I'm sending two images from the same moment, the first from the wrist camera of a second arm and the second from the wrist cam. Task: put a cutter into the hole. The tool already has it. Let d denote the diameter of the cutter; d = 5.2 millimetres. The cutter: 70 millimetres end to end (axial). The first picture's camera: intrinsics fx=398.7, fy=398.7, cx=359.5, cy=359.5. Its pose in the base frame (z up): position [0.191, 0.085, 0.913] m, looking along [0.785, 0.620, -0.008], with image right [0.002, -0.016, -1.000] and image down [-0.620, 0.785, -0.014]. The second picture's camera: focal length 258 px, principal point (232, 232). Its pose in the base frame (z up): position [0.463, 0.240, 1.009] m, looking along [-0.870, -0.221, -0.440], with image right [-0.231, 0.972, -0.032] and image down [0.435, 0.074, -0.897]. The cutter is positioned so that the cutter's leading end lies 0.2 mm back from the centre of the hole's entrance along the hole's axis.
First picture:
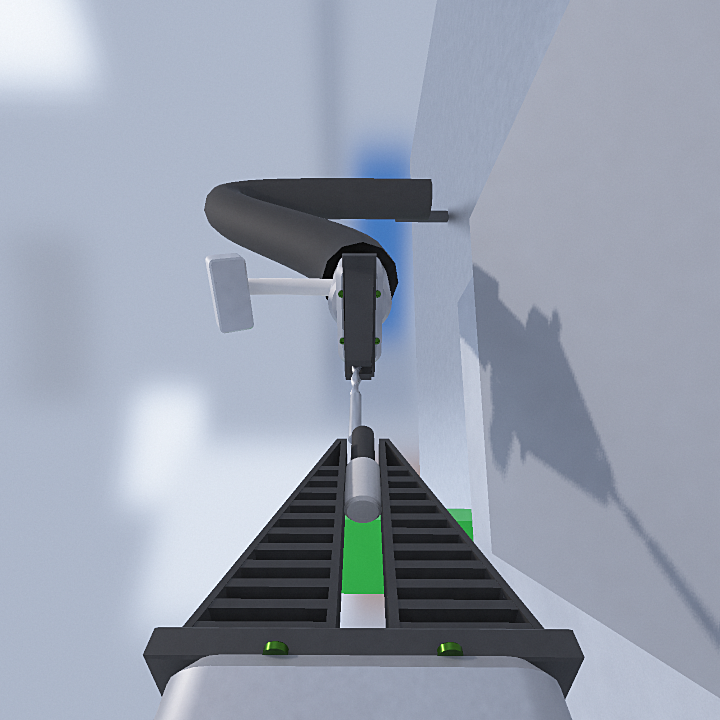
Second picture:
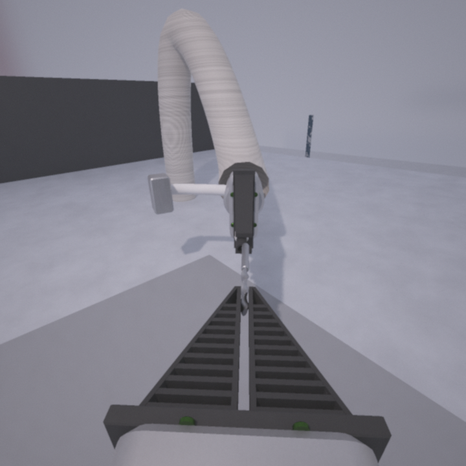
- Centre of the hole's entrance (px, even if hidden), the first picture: (362, 434)
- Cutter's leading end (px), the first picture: (354, 440)
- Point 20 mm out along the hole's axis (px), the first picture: (362, 405)
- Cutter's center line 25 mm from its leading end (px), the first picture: (355, 404)
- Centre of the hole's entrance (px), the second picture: (241, 249)
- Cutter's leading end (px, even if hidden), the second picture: (245, 245)
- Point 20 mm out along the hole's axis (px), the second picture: (241, 263)
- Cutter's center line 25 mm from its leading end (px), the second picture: (245, 263)
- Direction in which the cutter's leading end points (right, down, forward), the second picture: [0.05, -0.45, 0.89]
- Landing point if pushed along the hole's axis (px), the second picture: (245, 245)
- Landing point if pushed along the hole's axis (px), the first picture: (354, 440)
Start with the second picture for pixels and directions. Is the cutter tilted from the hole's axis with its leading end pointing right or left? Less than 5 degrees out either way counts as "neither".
neither
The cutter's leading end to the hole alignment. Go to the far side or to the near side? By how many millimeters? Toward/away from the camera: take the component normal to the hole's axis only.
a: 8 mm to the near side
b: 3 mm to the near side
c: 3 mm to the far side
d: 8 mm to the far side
c
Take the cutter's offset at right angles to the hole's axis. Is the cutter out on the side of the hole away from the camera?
No
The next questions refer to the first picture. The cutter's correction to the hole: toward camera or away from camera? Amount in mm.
Toward camera, 3 mm.
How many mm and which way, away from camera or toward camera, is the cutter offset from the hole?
3 mm away from the camera.
